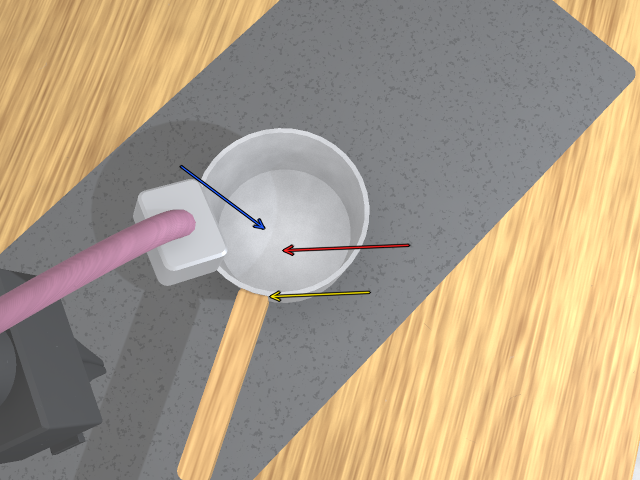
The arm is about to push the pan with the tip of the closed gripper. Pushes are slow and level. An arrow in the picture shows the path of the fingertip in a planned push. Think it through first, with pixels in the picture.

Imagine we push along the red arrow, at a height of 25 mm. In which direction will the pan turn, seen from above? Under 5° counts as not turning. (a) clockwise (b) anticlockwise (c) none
Center of mass: (279, 236)
Path: (408, 245) to (284, 250)
Looking along the push, its line passes 11 mm left of the center of mass.
Pushing on the left turns it clockwise.
Answer: a
